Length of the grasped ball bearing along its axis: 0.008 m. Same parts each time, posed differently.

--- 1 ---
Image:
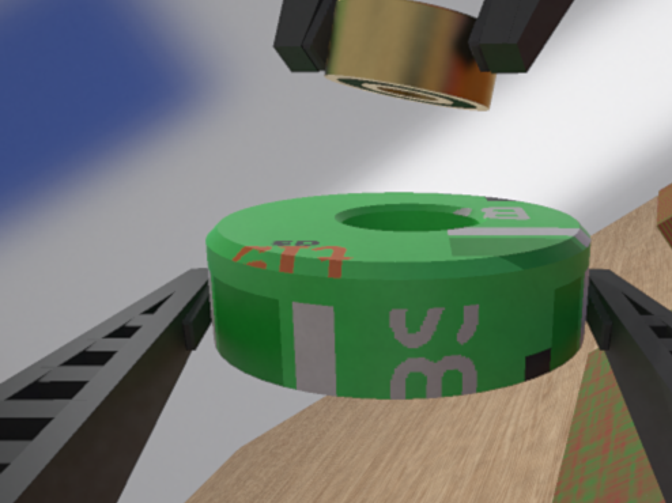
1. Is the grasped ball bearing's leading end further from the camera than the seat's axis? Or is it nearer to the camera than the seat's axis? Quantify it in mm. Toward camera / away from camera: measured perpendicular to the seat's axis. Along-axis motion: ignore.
18.4 mm nearer

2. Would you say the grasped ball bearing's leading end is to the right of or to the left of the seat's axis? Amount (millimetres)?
0.4 mm left

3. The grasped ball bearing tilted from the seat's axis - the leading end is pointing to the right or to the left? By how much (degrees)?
10.7° left
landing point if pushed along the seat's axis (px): (408, 243)
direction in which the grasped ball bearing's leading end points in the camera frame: [-0.19, 0.97, 0.17]

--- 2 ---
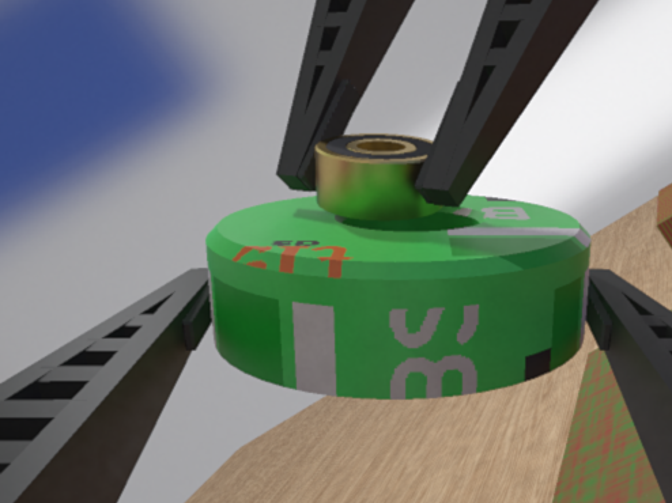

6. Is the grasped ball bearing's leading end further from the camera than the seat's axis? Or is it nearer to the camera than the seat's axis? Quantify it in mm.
5.4 mm further

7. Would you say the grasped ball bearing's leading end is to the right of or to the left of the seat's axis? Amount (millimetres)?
4.6 mm left

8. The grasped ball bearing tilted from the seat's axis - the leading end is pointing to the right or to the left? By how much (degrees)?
1.6° left
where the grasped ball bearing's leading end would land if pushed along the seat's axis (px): (380, 209)
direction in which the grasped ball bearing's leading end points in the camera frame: [-0.04, 0.92, 0.40]

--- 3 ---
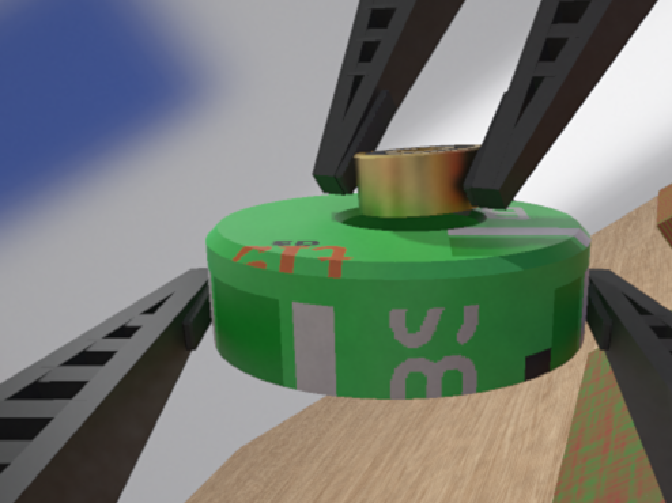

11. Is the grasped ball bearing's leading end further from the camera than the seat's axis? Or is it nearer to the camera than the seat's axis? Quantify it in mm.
2.6 mm further

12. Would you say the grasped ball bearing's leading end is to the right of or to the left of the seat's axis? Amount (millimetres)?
1.9 mm right

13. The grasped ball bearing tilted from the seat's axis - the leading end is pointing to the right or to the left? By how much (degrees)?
4.5° right
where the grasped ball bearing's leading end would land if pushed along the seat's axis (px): (423, 213)
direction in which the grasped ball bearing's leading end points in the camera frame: [0.07, 0.97, 0.24]

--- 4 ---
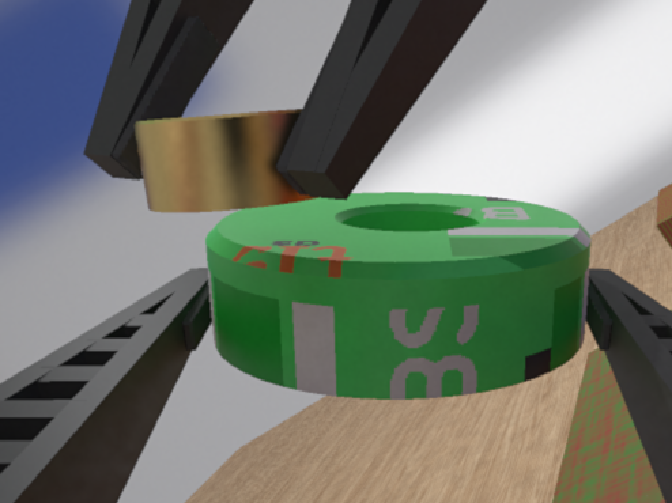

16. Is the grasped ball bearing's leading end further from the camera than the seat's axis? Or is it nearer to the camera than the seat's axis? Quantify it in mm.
28.8 mm nearer

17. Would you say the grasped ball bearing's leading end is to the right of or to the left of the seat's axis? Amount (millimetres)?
19.7 mm left

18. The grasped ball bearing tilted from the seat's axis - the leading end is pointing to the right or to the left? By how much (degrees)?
4.4° right
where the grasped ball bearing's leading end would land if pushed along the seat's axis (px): (252, 268)
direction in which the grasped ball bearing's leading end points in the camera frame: [0.08, 0.97, 0.25]

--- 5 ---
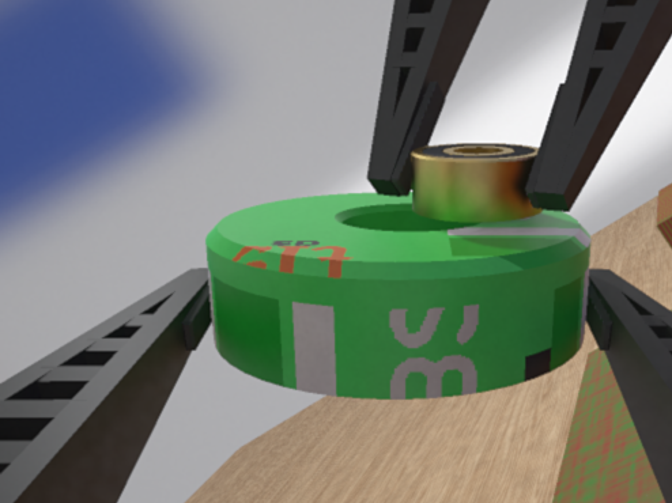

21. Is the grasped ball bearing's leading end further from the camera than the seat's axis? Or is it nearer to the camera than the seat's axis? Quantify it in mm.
1.5 mm further

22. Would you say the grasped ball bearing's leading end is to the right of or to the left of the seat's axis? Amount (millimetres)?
9.9 mm right

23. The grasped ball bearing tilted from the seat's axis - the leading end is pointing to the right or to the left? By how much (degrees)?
1.1° right
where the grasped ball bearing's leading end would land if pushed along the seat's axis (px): (477, 215)
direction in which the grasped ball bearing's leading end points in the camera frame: [0.01, 0.95, 0.31]

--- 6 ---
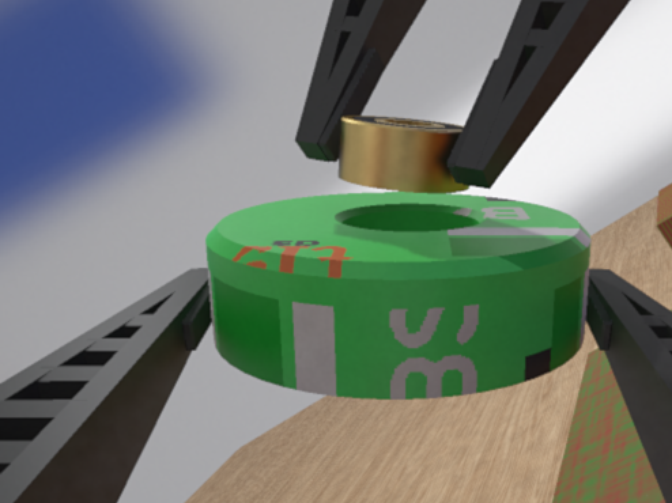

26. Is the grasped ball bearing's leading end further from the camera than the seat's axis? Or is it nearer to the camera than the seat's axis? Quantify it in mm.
1.6 mm further

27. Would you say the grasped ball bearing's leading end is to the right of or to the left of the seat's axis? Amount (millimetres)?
1.0 mm left

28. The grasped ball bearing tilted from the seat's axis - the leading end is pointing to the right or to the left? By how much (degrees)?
5.0° left
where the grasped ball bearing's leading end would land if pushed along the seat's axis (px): (404, 214)
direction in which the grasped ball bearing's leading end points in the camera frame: [-0.09, 0.95, 0.29]

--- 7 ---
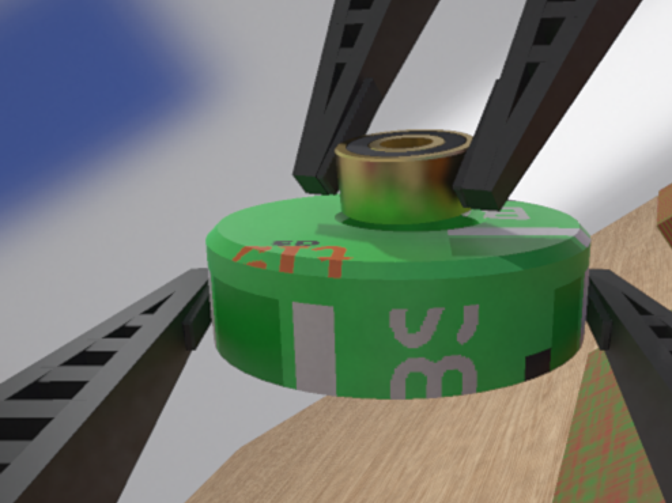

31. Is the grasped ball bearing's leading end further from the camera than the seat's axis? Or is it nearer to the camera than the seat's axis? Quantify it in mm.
4.5 mm nearer

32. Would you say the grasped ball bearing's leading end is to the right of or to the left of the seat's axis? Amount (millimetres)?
0.1 mm left

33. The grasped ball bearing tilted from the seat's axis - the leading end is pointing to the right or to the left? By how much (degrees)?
3.7° right
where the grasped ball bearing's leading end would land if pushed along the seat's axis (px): (410, 222)
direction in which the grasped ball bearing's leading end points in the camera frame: [0.05, 0.92, 0.39]

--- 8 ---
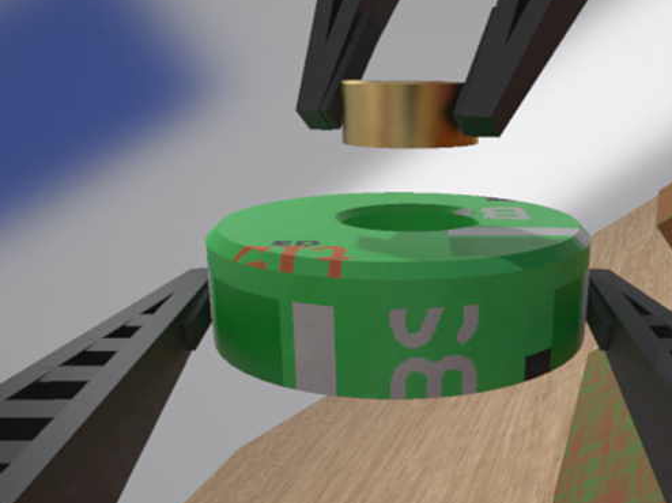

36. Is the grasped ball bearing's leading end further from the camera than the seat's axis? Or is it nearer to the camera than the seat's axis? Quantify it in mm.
0.0 mm

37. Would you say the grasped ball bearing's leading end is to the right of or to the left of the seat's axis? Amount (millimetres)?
0.0 mm

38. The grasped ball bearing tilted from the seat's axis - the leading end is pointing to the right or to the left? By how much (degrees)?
0.0°
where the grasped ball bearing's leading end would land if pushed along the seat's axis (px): (411, 216)
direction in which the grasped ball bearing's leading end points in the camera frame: [-0.01, 0.96, 0.28]
